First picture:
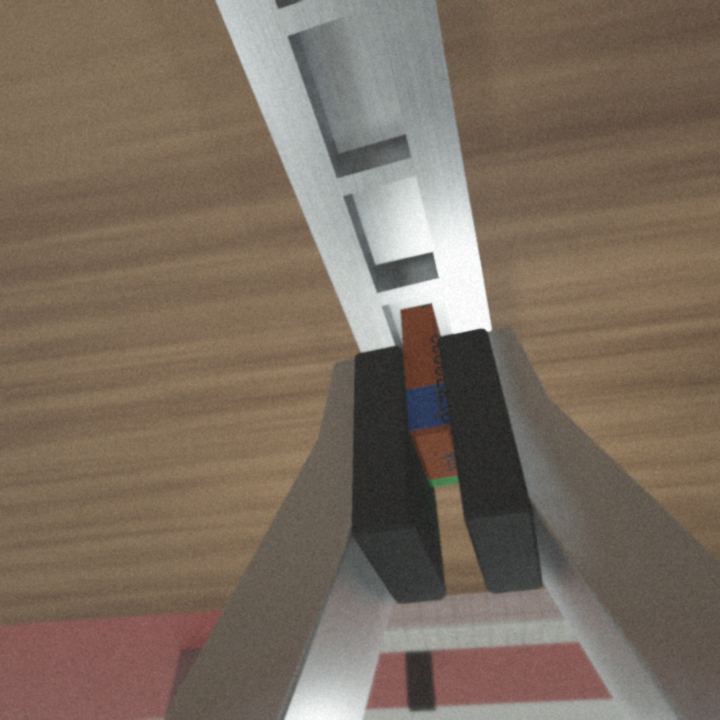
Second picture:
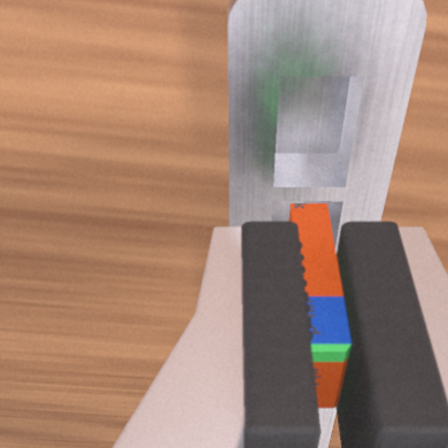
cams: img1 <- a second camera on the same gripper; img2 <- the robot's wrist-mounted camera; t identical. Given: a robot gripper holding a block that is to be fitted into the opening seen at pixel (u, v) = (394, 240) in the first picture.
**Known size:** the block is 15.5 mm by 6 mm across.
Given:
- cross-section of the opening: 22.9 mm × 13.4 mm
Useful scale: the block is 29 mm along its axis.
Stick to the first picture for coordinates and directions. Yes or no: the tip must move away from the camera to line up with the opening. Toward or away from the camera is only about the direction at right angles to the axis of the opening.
no
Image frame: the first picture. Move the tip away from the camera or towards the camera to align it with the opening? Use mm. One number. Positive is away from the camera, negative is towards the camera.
-13.9
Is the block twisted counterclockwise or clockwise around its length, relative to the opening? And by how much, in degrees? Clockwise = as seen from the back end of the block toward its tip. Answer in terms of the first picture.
0 deg
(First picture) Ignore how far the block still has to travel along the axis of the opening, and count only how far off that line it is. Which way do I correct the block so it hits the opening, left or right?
left
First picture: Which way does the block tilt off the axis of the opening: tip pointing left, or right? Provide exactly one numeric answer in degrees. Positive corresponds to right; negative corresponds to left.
0
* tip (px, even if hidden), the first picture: (424, 333)
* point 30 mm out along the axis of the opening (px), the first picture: (403, 348)
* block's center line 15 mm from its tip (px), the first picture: (431, 392)
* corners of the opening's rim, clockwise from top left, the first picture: (342, 195), (415, 176), (440, 278), (376, 293)
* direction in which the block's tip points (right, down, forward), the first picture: [0.00, -0.69, 0.72]
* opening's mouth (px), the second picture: (303, 243)
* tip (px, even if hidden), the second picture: (304, 234)
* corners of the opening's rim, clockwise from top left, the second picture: (272, 201), (343, 201), (329, 281), (267, 281)
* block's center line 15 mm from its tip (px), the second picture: (312, 302)
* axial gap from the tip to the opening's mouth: 12.0 mm
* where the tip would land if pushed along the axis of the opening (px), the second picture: (299, 189)
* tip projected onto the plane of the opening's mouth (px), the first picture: (419, 294)
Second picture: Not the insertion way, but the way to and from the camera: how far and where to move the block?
14.4 mm farther from the camera
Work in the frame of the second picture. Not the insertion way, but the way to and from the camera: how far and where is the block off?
14.4 mm too close to the camera
